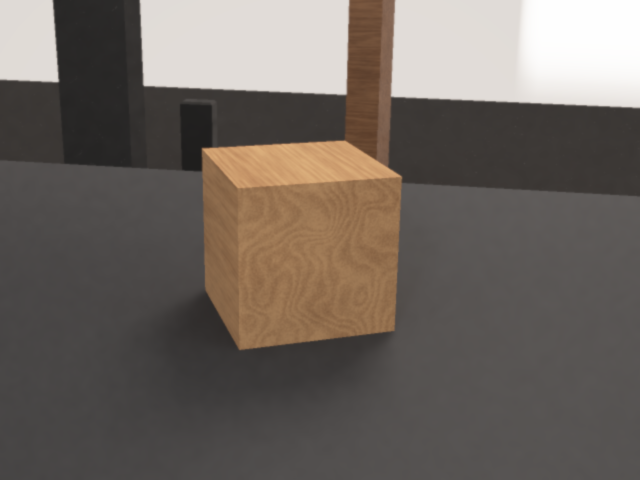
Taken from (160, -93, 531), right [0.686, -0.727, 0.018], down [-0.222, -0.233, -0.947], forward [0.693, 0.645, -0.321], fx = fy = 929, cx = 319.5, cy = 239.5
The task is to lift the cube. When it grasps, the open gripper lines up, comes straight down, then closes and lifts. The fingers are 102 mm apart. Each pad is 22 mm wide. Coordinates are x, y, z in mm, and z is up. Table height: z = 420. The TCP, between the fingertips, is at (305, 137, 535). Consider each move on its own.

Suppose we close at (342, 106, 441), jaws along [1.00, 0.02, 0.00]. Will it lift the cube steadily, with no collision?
Yes

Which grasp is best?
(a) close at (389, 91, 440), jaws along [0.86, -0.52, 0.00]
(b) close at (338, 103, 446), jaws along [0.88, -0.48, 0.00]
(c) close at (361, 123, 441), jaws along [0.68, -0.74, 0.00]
(b)

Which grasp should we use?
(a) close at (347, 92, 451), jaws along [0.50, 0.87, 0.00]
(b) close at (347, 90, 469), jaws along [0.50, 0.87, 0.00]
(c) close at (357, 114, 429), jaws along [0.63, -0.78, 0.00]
(a)

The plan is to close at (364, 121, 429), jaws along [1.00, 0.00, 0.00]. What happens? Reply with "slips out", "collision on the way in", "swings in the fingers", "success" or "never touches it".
slips out

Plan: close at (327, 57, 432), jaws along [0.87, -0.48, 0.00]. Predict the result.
The fingers miss it, and close on air.

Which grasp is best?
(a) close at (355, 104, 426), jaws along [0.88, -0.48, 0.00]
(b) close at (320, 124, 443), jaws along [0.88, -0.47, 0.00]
(a)
